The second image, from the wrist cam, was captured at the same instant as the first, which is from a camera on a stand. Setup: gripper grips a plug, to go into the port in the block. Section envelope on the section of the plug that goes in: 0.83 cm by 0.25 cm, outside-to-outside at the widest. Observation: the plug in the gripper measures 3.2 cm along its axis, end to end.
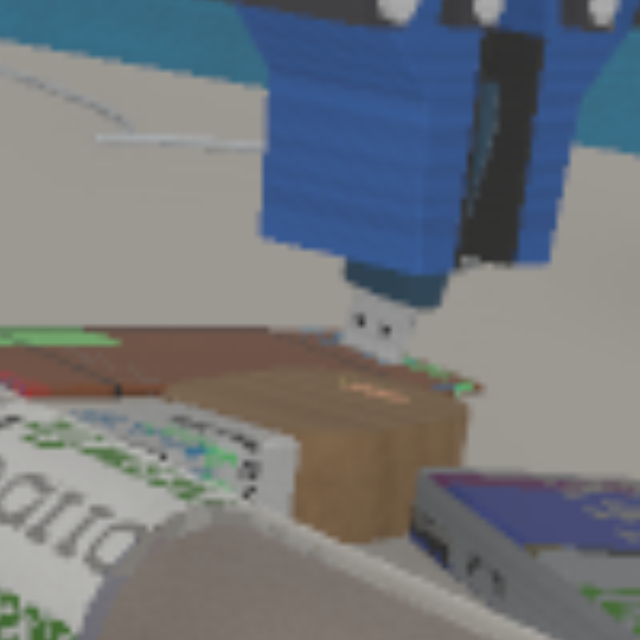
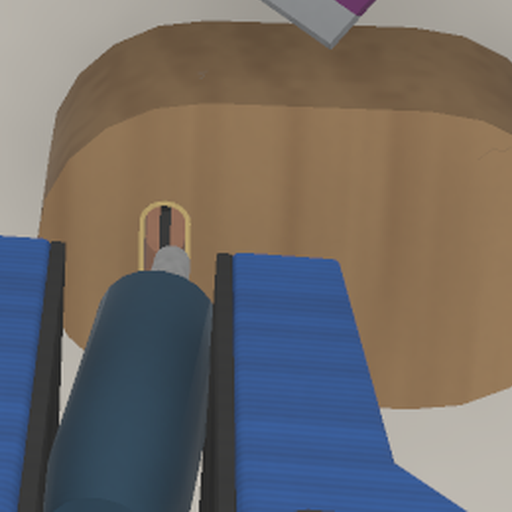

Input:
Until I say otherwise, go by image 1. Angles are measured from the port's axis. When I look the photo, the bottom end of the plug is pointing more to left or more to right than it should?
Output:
left
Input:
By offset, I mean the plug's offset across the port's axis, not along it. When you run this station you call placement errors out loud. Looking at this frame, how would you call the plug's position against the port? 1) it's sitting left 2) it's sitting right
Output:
1
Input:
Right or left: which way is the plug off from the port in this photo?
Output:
It's off to the left.
